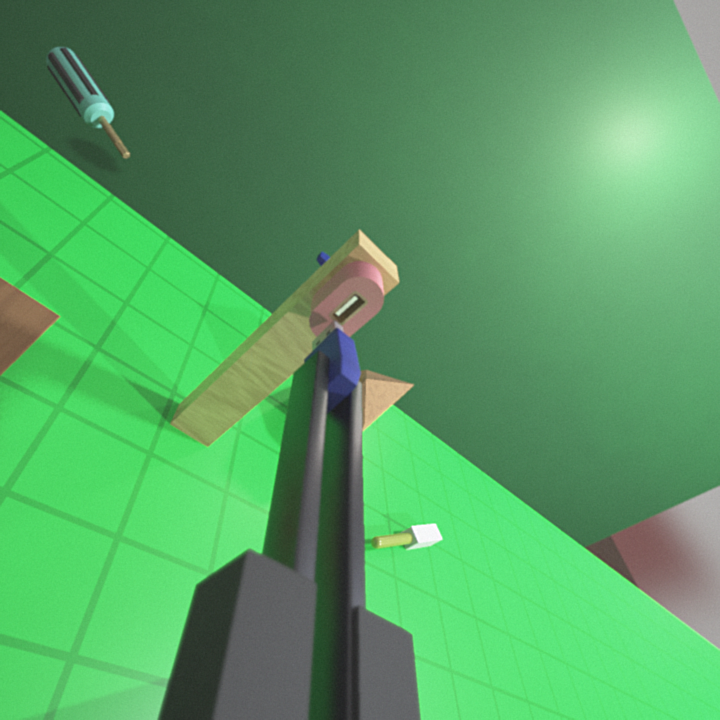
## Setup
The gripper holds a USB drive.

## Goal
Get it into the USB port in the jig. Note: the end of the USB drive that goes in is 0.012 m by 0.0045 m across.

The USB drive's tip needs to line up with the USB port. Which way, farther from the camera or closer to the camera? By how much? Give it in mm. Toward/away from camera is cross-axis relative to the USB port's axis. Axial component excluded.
closer, 9.9 mm
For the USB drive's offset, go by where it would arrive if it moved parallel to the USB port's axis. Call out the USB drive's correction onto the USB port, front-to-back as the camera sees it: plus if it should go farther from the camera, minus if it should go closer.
-9.9 mm
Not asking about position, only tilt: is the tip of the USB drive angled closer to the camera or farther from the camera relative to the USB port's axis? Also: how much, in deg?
farther, 6°
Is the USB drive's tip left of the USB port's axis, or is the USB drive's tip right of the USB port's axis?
left
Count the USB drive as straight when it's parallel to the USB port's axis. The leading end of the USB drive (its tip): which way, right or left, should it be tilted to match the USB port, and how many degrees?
Right, 5°
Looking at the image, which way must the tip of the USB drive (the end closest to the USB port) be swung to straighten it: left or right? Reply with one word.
right
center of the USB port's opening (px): [348, 308]
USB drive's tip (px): [327, 334]
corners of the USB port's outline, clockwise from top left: [331, 315], [355, 293], [365, 302], [340, 323]
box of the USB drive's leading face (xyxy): [311, 319, 343, 349]
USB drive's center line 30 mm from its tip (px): [331, 377]
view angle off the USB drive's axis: 26°
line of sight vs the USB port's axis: 29°
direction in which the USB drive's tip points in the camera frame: [-0.08, -0.49, 0.87]
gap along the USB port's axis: 2.3 mm
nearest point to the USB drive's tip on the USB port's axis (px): [348, 311]
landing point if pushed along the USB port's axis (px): [327, 331]
